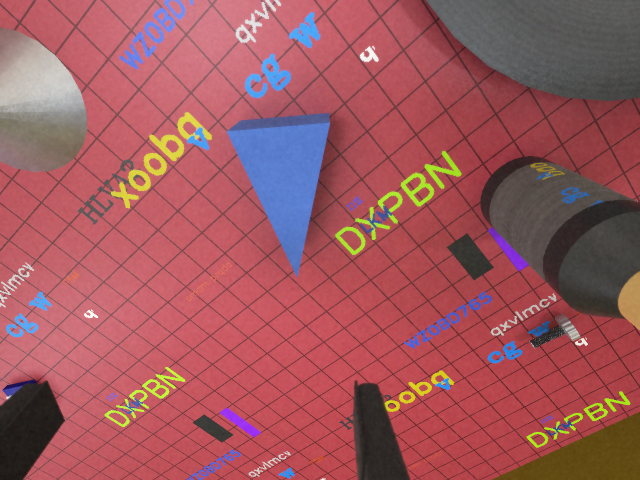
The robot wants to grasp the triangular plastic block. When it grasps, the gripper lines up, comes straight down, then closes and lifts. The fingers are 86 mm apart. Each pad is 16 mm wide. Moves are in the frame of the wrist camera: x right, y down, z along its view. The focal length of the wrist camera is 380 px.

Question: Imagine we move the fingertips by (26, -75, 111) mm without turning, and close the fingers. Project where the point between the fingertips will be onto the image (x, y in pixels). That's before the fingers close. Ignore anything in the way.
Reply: (307, 190)

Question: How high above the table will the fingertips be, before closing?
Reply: 19 mm

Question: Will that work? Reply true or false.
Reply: true

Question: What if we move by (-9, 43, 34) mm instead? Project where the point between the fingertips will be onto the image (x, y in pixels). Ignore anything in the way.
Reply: (208, 477)

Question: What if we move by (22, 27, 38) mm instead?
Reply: (290, 428)

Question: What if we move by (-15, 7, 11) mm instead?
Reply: (166, 407)

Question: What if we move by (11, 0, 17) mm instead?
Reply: (254, 379)
